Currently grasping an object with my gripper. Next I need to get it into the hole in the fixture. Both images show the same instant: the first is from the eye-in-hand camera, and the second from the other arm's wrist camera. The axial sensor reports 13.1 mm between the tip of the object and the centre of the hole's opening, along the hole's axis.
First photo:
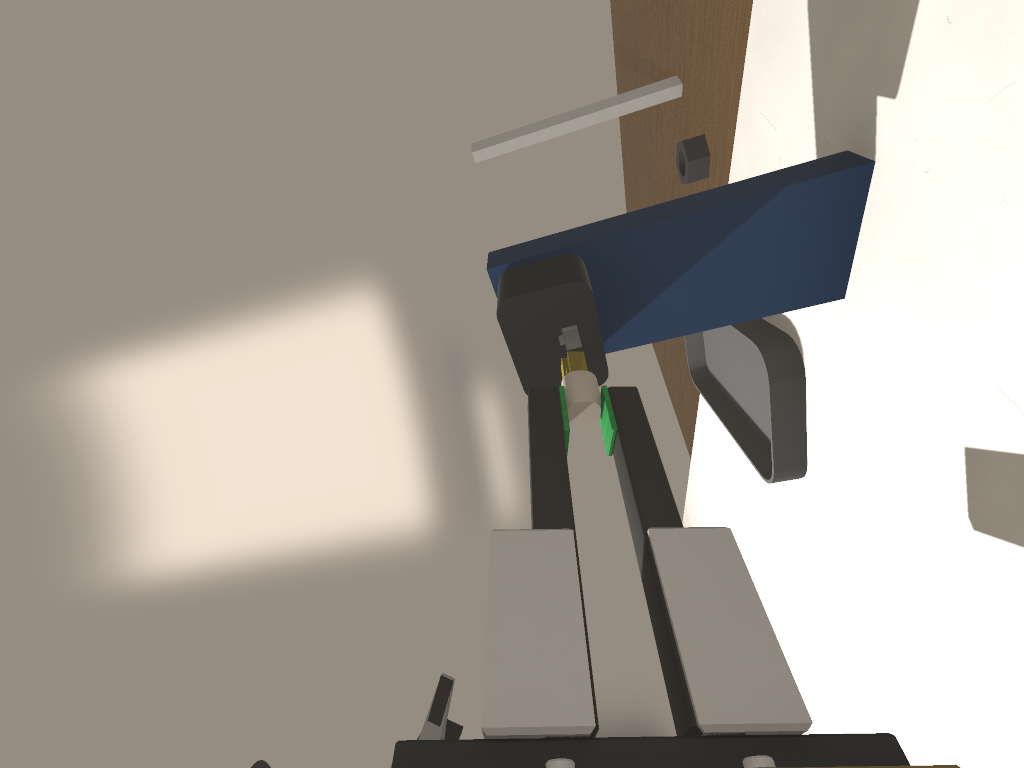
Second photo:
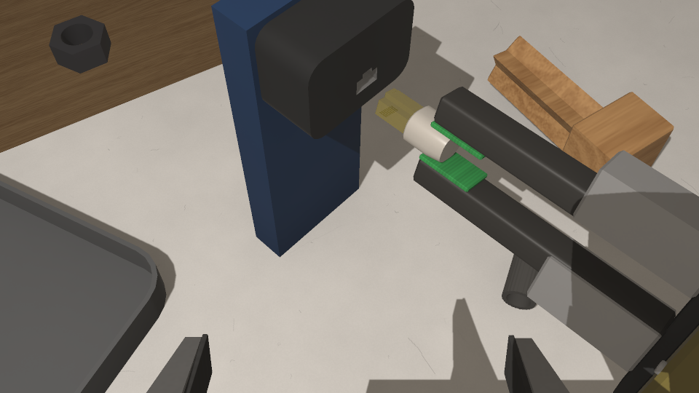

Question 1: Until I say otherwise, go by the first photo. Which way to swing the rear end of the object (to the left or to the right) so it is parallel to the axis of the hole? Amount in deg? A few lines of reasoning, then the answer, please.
Tip at [574, 362]
30 mm back along its center line: [583, 411]
If it were straight, that would be at [583, 411]
The difference has a component of 0.0 px to the right
At about 2.76 px/mm, that's 0.0 / 2.76 = 0.0 mm
Its rear end leans asin(0.0 / 30) = 0° that way
Answer: 0°
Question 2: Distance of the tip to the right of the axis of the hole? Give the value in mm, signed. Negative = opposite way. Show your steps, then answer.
Tip at [574, 362], hole at [571, 337]
Gap along the axis ≈ 13.1 mm
Pushed straight in, it lands at [571, 344]
Its miss has a component of 1.4 px to the left
Scale that way ≈ 2.3 px/mm
Offset = 1.4 / 2.3 = 0.6 mm
Answer: -0.6
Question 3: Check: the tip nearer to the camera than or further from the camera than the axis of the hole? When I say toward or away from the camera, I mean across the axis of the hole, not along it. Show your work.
The first photo: tip at [574, 362], hole at [571, 337]
The second photo: tip at [386, 101], hole at [366, 81]
Let g be the gap along the axis, d the offset away from the first photo's camera, and s the offset to the right in the first photo
s ≈ -0.6 mm
In the first photo it looks 10.2 mm out along the axis: 0.57 g + 0.82 d = 10.2
In the second photo it looks 10.5 mm out along the axis: 0.89 g - 0.29 d + 0.35 s = 10.5
Solving: g = 13.1 mm, d = 3.3 mm
Answer: Further
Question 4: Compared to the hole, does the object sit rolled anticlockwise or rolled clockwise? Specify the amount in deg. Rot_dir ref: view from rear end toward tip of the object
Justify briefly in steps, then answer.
Across its tip, its midline runs from [563, 362] to [585, 362]
Matched to the hole, that would run from [564, 364] to [584, 359]
So it's rolled about 16° clockwise
Answer: Clockwise, 16°
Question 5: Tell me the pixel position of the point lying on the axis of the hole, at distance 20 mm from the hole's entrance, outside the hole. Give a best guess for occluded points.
[576, 365]
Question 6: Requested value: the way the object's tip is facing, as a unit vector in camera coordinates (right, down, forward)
[-0.01, -0.65, 0.76]
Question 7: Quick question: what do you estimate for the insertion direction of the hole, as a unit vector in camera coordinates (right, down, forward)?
[-0.01, -0.65, 0.76]
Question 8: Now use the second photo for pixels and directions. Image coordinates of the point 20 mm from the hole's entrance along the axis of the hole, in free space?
[405, 107]
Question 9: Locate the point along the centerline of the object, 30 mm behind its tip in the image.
[447, 143]
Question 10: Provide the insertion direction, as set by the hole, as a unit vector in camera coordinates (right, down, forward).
[-0.73, -0.57, 0.38]
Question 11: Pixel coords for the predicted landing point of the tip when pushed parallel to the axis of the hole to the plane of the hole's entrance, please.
[361, 84]
